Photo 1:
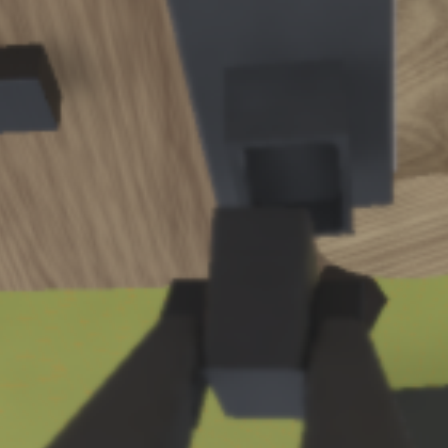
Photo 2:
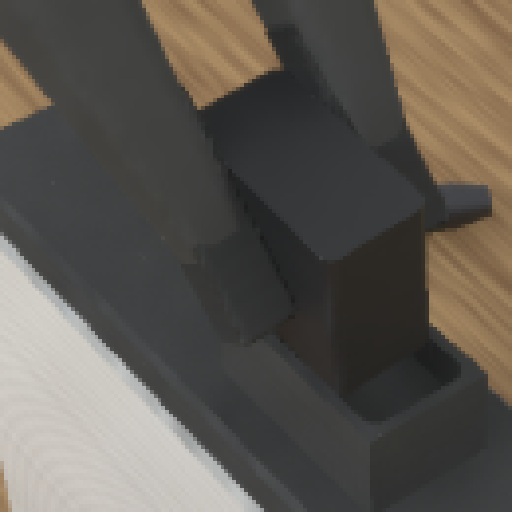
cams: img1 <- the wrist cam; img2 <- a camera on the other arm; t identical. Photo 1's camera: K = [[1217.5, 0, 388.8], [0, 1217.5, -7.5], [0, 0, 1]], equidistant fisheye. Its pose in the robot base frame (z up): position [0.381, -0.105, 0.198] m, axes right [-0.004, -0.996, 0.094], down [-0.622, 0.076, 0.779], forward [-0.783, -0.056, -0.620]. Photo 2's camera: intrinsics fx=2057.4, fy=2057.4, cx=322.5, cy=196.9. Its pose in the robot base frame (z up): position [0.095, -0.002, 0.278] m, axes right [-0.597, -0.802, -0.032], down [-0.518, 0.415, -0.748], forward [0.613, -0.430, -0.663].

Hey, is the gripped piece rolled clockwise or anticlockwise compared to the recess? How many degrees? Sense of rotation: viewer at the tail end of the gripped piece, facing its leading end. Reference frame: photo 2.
0.0°
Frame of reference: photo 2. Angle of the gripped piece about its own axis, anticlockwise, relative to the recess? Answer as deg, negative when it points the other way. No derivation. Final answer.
0.0
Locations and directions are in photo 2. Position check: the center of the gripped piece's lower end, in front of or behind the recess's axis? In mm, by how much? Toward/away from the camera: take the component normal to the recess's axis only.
In front, 2.1 mm
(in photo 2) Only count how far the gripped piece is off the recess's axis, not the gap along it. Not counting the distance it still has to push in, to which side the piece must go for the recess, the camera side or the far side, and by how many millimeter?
To the far side, 2.1 mm.
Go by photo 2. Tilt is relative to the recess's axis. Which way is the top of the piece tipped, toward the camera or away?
toward
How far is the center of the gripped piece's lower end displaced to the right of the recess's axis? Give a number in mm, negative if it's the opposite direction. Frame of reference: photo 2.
-3.4
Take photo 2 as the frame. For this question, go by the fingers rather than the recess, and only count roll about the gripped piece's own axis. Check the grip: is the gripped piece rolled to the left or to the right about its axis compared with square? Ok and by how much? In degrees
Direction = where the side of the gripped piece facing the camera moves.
0.0°
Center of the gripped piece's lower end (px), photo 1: (268, 243)
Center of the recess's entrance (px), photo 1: (294, 192)
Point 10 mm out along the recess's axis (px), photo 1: (298, 254)
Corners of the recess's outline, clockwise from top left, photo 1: (237, 148), (337, 140), (344, 231), (255, 237)
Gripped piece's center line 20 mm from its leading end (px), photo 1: (262, 381)
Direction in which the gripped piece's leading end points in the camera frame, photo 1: [0.00, -0.83, 0.56]
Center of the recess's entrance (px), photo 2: (348, 332)
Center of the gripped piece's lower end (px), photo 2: (316, 296)
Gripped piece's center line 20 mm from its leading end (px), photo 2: (304, 174)
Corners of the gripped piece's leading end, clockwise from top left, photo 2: (202, 255), (294, 200), (435, 337), (340, 399)
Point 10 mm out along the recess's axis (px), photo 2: (346, 268)
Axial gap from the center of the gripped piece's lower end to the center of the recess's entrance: 8.1 mm
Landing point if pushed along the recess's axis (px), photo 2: (318, 347)
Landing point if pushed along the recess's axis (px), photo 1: (266, 193)
